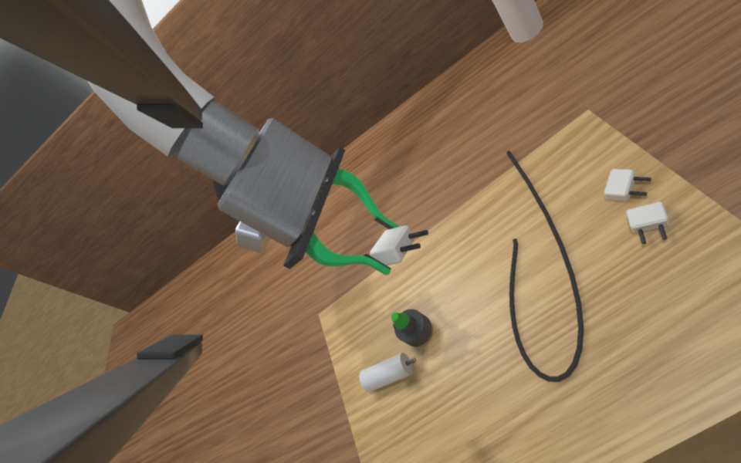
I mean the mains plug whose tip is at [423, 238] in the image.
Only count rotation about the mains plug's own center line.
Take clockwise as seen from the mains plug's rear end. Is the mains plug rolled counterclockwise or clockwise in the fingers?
counterclockwise
